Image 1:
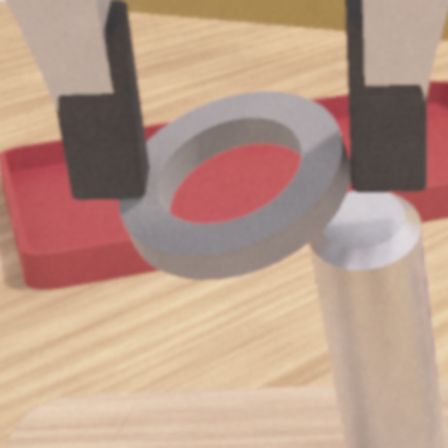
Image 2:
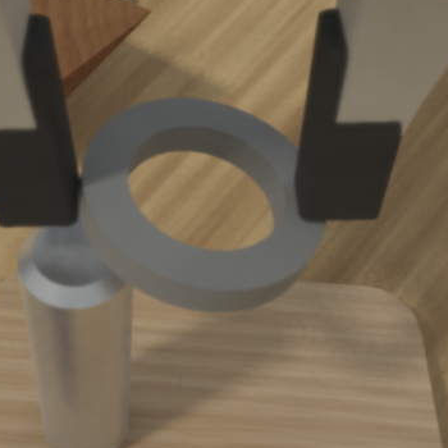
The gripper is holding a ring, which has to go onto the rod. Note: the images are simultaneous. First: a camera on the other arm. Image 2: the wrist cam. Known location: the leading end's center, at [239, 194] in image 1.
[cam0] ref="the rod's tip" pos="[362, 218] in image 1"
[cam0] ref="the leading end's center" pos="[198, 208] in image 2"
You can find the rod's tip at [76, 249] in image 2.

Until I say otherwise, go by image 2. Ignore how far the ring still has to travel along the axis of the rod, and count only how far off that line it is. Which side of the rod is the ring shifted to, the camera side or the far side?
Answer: The far side, 1.6 mm.
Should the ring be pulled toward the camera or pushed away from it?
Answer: pulled
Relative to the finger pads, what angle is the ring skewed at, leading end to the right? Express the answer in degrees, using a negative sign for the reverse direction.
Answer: -13
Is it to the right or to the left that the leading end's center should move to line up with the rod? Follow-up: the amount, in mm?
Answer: 15.6 mm left
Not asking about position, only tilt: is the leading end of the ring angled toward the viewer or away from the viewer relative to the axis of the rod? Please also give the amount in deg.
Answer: 1 deg toward
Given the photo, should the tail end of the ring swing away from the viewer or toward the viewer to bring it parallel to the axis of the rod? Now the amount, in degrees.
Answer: 1 deg toward
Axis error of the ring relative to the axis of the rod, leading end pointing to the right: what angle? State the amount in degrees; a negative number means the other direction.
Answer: -8
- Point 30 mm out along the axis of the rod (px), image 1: [336, 40]
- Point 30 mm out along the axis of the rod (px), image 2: [66, 81]
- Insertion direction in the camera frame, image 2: [-0.08, 0.66, 0.75]
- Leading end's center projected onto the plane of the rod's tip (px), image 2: [193, 243]
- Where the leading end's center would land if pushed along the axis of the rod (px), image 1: [248, 236]
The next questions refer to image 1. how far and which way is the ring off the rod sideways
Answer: 15.7 mm left
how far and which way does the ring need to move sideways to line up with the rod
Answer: 15.7 mm right
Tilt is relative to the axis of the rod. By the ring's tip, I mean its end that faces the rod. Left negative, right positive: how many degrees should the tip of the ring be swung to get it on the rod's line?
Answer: -9°
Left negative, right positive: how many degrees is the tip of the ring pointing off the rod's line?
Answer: 9°
